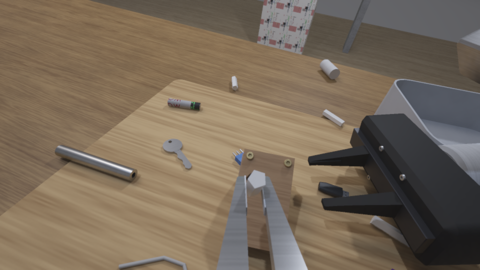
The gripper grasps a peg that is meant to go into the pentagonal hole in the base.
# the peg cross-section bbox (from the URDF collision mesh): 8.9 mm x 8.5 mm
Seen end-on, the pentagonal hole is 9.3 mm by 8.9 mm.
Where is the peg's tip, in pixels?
(251, 189)

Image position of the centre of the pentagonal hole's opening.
(251, 179)

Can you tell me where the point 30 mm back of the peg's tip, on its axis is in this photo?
(256, 180)

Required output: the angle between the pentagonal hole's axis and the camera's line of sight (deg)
10 degrees

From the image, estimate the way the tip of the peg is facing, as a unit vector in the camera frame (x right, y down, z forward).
[-0.03, 0.37, 0.93]

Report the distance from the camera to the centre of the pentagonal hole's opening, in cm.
18.4 cm

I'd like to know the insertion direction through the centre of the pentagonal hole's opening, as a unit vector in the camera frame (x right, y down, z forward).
[-0.02, 0.33, 0.94]

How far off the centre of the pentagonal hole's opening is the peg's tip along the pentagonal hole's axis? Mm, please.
Can't tell exactly from nearly end-on: about 32 to 51 mm. A side view would help.

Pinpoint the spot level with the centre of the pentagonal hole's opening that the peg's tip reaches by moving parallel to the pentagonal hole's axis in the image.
(248, 195)

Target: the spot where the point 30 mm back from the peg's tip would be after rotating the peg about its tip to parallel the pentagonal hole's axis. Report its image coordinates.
(256, 182)

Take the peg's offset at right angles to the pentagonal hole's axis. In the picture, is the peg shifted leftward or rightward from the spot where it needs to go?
It's shifted leftward.

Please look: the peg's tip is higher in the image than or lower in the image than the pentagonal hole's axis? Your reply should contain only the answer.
lower

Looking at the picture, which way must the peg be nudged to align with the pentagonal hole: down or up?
Up

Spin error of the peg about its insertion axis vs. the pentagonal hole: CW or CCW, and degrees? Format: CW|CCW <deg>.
CCW 11

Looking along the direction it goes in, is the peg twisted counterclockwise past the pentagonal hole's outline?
Yes.
